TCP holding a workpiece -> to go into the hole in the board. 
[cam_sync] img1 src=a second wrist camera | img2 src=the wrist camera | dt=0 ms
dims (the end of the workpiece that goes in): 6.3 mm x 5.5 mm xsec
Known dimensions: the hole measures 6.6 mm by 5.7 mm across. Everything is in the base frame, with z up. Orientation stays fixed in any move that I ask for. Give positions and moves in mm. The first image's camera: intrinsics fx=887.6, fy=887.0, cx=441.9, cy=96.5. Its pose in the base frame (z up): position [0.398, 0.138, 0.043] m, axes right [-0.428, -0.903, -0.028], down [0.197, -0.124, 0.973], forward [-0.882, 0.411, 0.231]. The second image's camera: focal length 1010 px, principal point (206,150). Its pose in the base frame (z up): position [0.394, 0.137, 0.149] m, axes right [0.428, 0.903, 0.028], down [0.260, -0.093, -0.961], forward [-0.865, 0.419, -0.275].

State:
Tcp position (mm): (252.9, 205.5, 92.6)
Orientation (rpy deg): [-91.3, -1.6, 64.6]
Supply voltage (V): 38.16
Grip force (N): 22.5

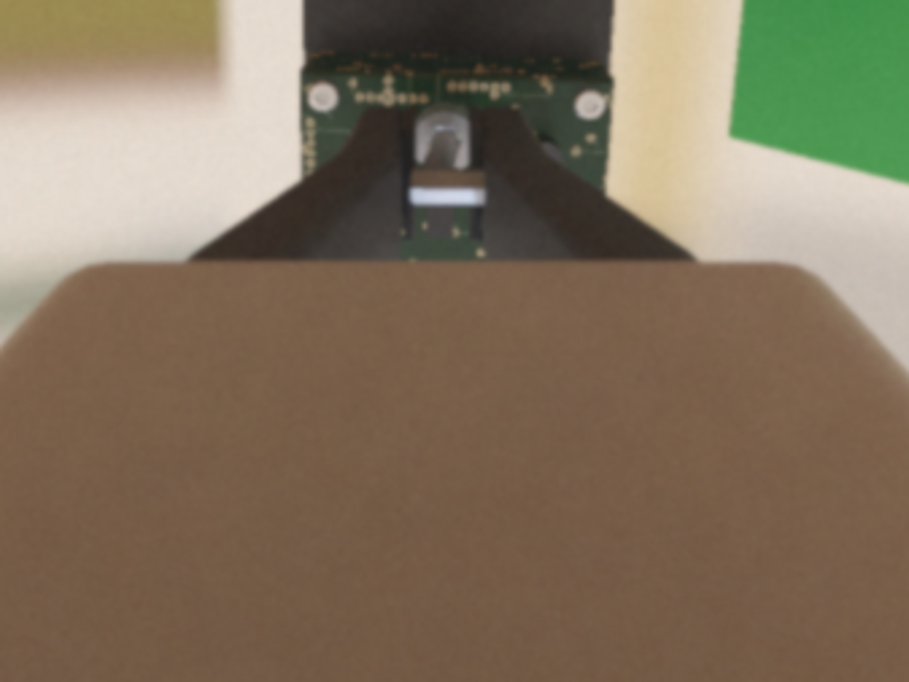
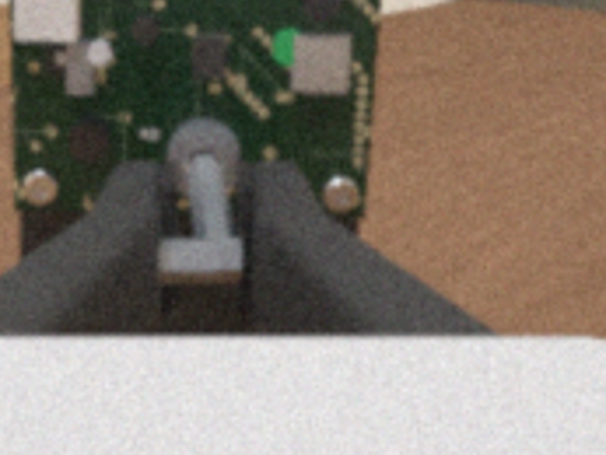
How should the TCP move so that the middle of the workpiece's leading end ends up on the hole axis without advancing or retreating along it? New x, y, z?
(252.9, 205.5, 92.6)
